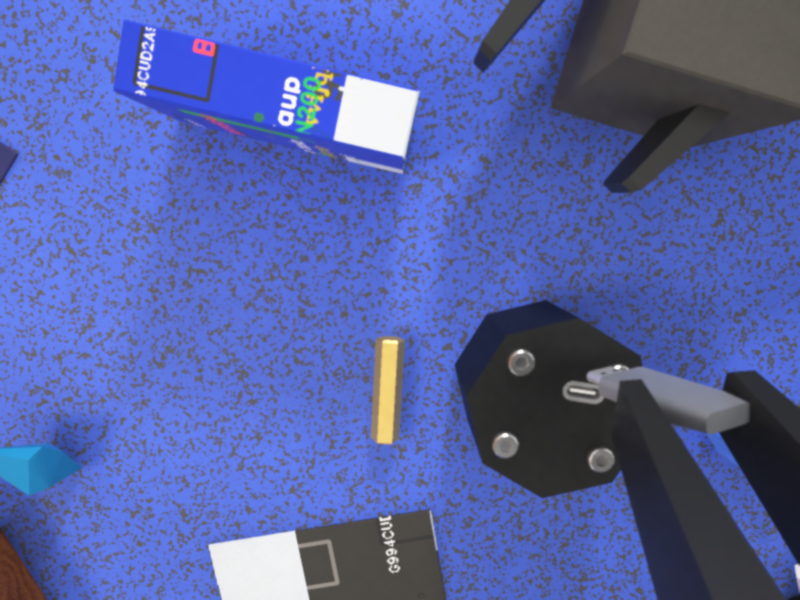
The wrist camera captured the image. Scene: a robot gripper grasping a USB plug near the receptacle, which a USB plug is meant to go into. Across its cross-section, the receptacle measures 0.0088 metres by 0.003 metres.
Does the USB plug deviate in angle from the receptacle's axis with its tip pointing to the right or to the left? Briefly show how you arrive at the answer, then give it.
Tip at (599, 373)
30 mm back along its center line: (709, 411)
If it were straight, that would be at (657, 417)
The difference has a component of 57.8 px to the right
At about 5.21 px/mm, that's 57.8 / 5.21 = 11.1 mm
Its back end leans asin(11.1 / 30) = 22° that way, so its tip points to the left
Final answer: Left

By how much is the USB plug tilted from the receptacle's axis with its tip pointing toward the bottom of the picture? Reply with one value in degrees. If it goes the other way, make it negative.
1

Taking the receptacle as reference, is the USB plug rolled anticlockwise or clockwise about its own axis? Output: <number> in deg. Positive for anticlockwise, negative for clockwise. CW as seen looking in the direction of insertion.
15

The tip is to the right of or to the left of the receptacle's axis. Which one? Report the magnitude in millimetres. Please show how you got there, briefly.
Tip at (599, 373), receptacle at (583, 392)
Gap along the axis ≈ 7.0 mm
Pushed straight in, it lands at (589, 366)
Its miss has a component of 4.6 px to the right
Scale that way ≈ 3.88 px/mm
Offset = 4.6 / 3.88 = 1.2 mm
Final answer: 1.2 mm right

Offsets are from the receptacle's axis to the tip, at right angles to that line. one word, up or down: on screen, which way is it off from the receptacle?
up
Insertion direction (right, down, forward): [0.00, -0.14, 0.99]
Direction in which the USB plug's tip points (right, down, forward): [-0.37, -0.12, 0.92]
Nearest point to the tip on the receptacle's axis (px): (593, 401)
